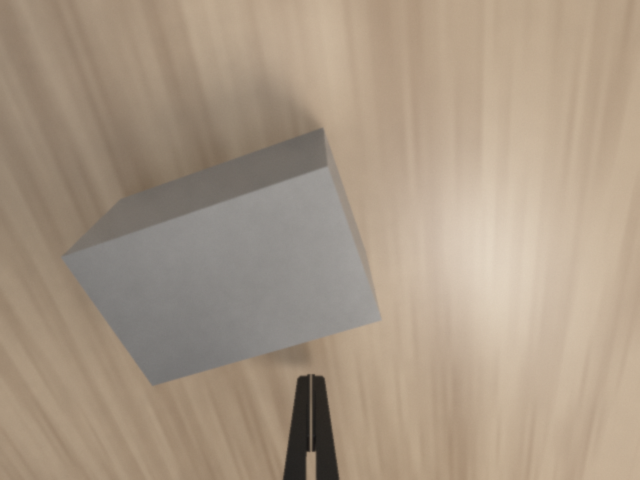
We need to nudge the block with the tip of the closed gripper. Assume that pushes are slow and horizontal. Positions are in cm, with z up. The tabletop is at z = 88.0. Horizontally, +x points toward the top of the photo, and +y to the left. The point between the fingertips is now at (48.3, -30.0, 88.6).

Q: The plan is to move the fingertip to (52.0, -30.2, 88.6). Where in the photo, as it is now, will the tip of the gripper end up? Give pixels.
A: (321, 258)

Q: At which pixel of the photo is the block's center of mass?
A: (239, 254)

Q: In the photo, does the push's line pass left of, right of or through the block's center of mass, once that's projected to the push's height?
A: Right of it

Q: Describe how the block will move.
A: It slides, and turns counterclockwise by about 15° (seen from above).
